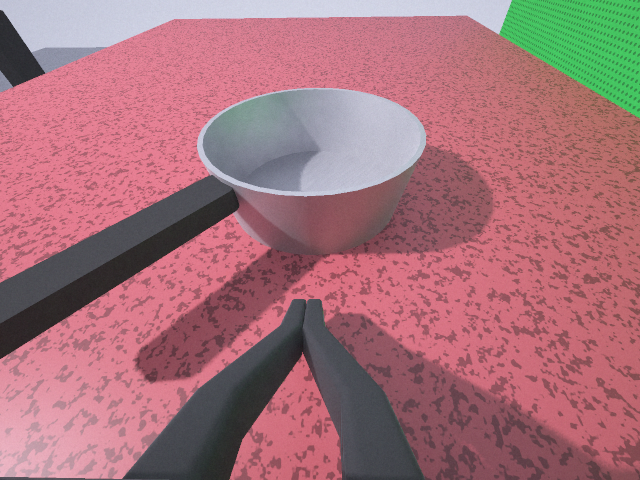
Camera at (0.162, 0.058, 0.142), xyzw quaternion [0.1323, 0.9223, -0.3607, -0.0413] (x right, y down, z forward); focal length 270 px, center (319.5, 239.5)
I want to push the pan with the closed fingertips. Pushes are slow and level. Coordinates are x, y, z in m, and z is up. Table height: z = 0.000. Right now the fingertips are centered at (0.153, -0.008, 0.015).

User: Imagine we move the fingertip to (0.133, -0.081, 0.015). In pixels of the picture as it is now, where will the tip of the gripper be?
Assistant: (308, 214)

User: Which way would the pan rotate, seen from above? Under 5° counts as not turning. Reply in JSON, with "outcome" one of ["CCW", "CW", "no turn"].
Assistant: {"outcome": "no turn"}

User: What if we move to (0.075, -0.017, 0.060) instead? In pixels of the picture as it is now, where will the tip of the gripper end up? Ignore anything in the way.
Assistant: (459, 205)

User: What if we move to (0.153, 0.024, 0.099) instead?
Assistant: (322, 254)

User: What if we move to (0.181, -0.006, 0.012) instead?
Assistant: (253, 334)
